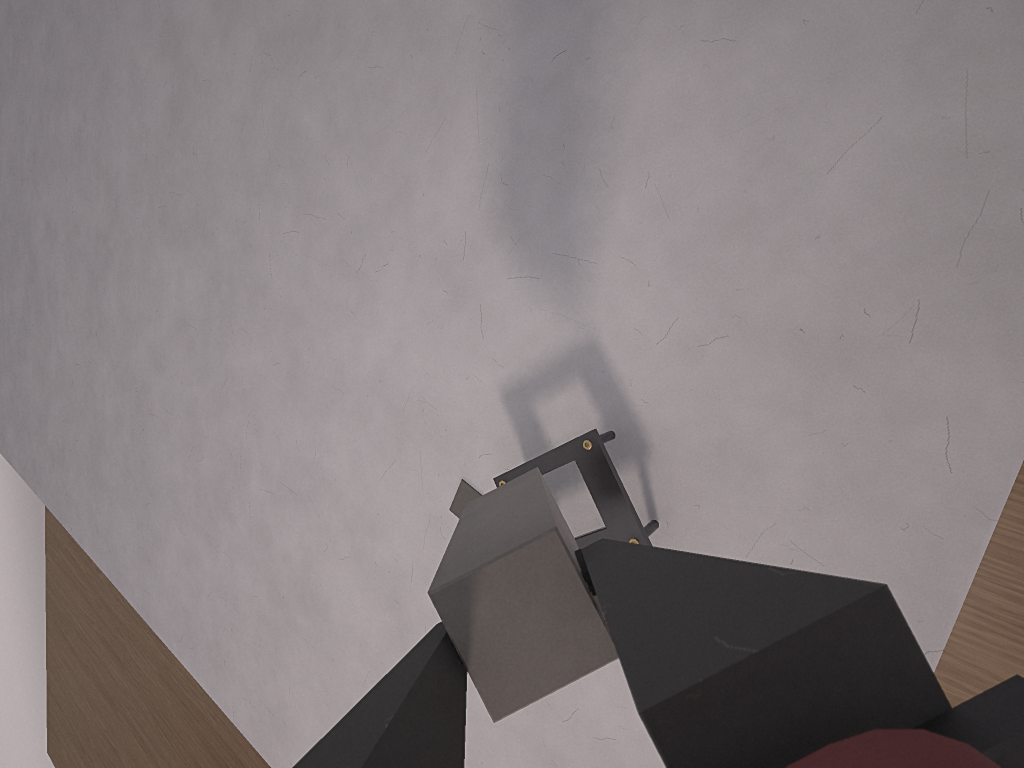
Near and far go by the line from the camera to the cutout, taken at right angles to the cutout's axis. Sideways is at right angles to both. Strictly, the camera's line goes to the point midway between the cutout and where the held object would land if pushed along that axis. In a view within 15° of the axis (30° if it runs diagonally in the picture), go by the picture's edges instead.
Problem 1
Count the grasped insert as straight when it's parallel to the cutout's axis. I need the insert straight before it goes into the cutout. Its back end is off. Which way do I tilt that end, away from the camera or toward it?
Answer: Away from the camera.
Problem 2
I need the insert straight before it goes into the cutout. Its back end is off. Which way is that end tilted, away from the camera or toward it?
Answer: Toward the camera.
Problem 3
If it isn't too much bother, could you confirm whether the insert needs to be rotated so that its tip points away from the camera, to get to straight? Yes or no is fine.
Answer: No
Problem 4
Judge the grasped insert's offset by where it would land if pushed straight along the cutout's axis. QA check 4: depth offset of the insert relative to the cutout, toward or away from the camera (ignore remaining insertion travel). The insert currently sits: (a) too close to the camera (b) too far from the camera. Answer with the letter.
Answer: a
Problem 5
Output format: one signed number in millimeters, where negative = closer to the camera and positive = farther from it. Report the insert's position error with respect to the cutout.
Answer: -5.7
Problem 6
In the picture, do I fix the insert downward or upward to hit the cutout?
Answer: Fix it downward in the picture.
